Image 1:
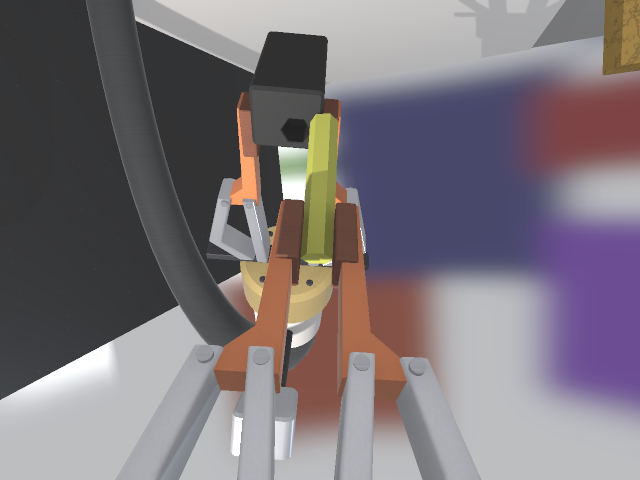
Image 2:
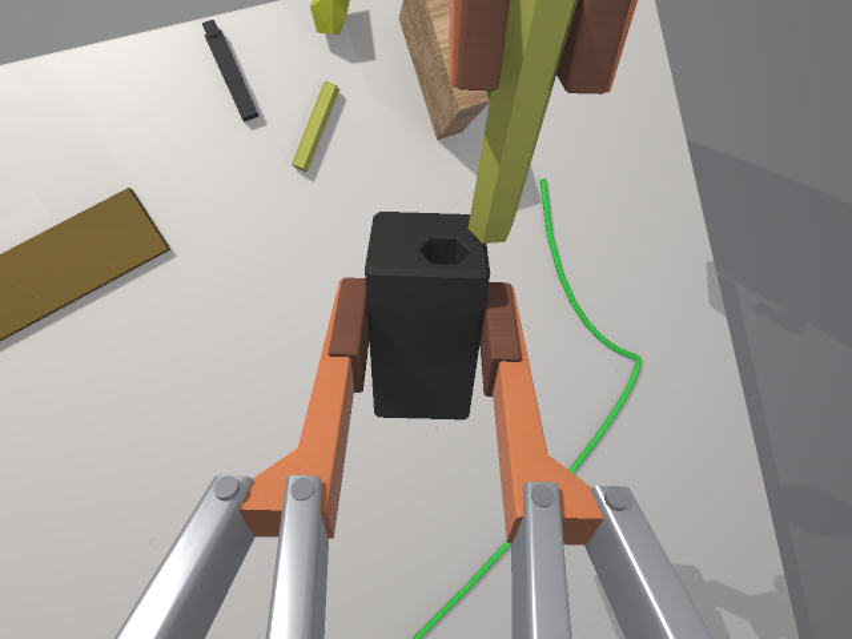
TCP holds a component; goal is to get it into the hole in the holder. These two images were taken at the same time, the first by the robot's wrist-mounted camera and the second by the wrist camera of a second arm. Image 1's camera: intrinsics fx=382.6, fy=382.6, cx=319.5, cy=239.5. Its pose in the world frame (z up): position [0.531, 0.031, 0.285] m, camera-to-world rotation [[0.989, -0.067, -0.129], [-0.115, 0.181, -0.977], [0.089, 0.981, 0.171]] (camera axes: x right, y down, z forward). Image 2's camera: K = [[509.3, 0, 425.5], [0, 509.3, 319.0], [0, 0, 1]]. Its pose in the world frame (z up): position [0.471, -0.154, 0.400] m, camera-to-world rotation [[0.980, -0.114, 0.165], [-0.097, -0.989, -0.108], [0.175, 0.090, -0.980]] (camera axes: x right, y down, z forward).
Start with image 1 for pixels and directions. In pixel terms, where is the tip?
[324, 122]

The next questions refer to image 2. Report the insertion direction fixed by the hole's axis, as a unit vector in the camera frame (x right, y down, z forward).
[-0.03, 0.73, 0.68]

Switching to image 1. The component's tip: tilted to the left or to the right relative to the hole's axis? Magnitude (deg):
Left, 1 degree

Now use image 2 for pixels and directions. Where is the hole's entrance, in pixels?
[444, 249]

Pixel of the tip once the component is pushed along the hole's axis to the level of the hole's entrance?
[489, 235]

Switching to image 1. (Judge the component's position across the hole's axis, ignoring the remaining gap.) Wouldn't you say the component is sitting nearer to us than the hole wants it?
Yes

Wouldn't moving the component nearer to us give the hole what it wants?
No

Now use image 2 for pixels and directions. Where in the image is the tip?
[490, 226]

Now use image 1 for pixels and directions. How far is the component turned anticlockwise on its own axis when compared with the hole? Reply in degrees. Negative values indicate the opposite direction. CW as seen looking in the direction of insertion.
8

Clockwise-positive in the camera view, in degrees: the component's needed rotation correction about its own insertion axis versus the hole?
8°

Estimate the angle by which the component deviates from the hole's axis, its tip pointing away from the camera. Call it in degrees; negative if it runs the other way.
-19

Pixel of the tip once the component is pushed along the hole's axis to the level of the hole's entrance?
[324, 118]

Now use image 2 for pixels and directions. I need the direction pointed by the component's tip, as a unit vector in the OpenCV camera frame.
[-0.03, 0.47, 0.88]

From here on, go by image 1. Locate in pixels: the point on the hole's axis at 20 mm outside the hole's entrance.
[292, 156]

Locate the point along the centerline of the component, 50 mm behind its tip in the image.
[318, 223]

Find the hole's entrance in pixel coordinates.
[296, 131]

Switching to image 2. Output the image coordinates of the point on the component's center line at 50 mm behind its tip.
[528, 62]

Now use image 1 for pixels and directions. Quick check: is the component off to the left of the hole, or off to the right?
It's off to the right.

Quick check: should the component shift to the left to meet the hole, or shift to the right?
It should shift to the left.

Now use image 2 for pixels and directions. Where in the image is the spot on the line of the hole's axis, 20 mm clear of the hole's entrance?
[449, 182]
